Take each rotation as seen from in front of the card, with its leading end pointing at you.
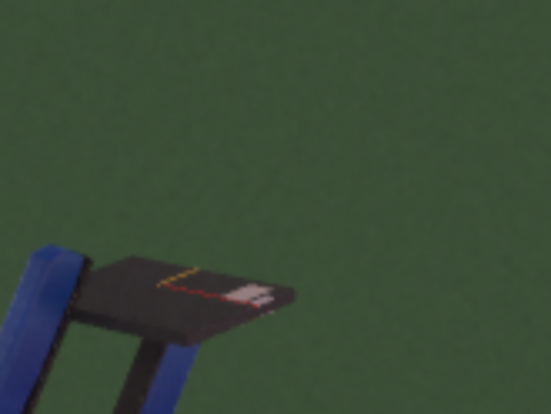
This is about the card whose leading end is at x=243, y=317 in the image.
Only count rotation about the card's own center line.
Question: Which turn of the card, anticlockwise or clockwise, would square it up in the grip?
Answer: Clockwise

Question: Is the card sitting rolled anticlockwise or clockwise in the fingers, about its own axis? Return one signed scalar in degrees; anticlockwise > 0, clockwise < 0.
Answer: 26.1
